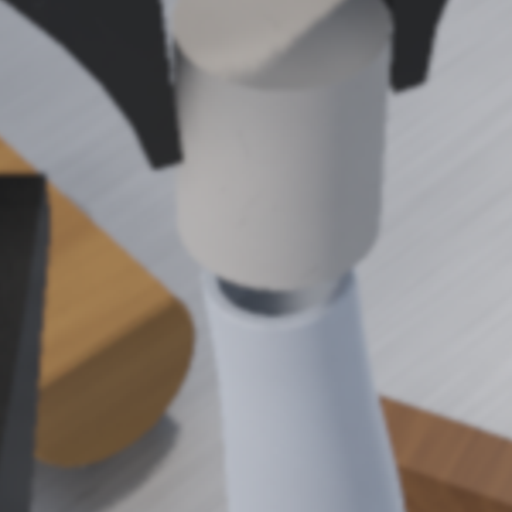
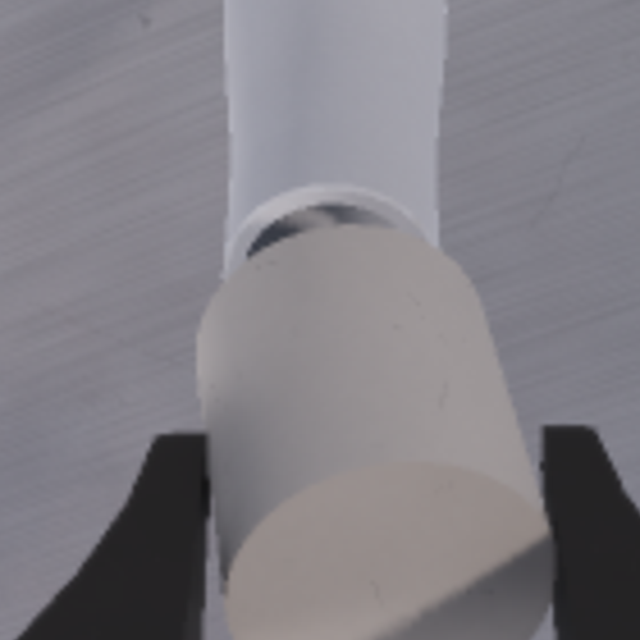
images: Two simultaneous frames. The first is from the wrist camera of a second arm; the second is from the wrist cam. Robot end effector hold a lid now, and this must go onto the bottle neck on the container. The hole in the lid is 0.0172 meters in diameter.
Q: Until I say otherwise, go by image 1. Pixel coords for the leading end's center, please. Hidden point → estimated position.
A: (279, 220)

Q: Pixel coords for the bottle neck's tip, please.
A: (279, 269)

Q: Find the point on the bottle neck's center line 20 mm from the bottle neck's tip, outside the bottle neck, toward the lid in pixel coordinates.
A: (257, 130)

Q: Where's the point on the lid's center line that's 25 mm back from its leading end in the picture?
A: (281, 25)

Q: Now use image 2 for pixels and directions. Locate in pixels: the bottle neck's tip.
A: (332, 279)

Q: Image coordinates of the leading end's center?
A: (341, 345)

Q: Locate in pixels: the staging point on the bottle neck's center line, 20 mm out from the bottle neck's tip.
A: (330, 454)

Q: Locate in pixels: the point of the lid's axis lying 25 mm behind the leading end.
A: (391, 585)

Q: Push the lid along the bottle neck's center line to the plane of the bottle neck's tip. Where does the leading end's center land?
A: (341, 284)

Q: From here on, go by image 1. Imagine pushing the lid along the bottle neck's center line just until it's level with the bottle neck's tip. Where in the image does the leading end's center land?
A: (286, 270)

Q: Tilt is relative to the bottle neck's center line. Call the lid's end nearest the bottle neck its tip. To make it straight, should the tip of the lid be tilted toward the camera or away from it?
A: The tip should be tilted 2° away from the camera.

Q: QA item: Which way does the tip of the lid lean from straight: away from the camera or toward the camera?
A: The tip leans 2° toward the camera.

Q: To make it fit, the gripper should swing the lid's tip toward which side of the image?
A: Right

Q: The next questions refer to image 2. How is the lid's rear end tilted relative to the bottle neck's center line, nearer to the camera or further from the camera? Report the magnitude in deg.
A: nearer, 1 degree
